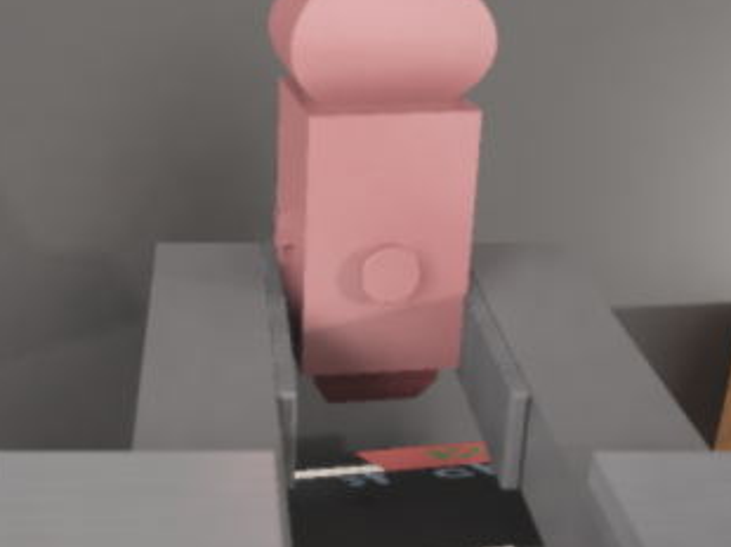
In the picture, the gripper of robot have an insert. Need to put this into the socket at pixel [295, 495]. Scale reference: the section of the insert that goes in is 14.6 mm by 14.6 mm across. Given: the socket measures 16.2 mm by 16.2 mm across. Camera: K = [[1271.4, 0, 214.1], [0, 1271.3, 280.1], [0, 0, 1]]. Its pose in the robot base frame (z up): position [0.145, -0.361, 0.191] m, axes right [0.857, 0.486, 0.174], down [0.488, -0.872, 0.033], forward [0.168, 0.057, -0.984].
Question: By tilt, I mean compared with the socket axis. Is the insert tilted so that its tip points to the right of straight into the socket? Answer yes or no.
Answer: no
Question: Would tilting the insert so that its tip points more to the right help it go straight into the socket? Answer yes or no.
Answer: yes
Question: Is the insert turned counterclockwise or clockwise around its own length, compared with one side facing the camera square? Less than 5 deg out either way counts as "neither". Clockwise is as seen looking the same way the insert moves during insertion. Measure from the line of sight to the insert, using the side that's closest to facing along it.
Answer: Counterclockwise
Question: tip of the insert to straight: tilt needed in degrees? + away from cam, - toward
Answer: -20°
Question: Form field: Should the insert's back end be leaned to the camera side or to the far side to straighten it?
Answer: The back end should be leaned 20° to the far side.
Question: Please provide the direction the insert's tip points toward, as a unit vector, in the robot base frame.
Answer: [0.52, -0.78, -0.35]
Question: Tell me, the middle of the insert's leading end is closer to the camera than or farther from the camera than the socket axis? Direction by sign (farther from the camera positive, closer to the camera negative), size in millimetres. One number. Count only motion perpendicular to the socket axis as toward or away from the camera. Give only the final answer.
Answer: 4
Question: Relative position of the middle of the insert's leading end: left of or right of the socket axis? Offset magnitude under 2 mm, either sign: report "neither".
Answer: Right
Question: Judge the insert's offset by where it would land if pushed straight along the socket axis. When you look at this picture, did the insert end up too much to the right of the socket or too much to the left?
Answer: right
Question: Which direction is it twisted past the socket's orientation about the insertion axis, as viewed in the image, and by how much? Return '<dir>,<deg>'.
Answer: clockwise,3
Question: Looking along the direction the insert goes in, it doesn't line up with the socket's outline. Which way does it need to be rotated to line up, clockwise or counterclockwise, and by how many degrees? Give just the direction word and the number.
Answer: counterclockwise 3
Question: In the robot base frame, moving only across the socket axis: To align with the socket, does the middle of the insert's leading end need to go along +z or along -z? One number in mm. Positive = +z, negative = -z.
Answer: 2
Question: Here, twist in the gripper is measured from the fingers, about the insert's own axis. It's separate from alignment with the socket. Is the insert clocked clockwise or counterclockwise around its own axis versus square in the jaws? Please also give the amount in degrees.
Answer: 7 deg counterclockwise
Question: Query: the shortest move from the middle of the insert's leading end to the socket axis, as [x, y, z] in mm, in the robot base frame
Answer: [-8.0, -5.1, 1.6]
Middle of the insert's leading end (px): (361, 380)
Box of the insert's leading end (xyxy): [310, 359, 415, 403]
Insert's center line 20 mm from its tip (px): (368, 228)
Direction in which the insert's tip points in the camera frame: [0.00, 0.92, 0.38]
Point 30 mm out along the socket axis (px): (283, 248)
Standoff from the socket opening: 13 mm
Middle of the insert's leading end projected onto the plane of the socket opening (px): (366, 486)
